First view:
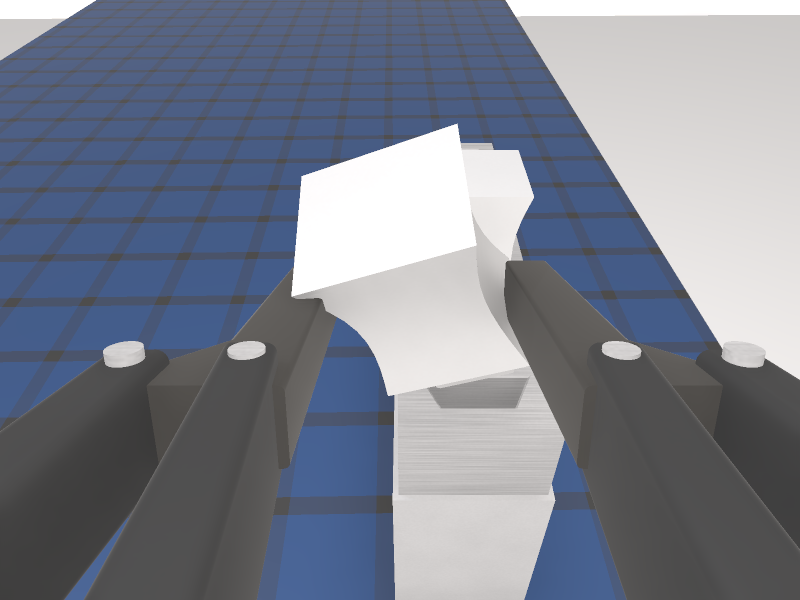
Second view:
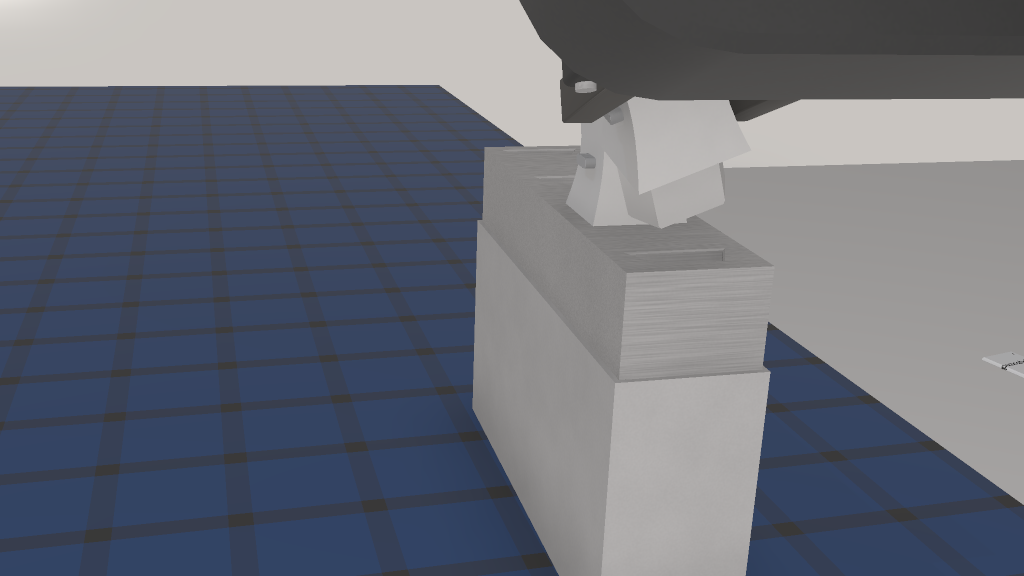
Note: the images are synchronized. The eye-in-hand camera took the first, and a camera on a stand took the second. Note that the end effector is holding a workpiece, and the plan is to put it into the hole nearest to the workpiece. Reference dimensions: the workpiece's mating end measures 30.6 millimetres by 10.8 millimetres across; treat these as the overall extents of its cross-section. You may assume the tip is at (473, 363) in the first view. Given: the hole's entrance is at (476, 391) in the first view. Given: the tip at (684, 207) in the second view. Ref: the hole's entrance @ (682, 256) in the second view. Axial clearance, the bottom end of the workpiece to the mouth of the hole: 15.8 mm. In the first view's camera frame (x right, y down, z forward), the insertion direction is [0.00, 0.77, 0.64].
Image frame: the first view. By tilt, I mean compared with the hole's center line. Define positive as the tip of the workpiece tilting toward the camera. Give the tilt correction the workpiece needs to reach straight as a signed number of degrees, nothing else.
19
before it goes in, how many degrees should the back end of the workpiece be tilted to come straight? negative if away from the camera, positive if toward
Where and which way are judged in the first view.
-19°
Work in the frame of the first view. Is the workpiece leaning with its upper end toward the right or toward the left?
Its upper end is leaning toward the left.
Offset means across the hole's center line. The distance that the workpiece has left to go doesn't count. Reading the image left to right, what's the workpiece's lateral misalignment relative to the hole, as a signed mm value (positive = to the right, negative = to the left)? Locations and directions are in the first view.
-1.7 mm
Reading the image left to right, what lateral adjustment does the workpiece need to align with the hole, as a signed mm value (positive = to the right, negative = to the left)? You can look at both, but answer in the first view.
+1.7 mm
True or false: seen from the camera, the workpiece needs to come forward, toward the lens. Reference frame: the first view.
False
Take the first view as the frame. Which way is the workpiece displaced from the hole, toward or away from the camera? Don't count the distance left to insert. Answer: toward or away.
toward
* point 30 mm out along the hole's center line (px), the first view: (486, 312)
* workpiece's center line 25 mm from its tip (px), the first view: (444, 315)
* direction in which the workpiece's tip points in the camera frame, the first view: [0.36, 0.53, 0.77]
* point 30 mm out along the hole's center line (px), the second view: (691, 155)
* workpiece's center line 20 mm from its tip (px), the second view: (673, 149)
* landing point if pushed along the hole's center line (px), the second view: (680, 260)
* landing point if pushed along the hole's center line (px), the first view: (469, 401)
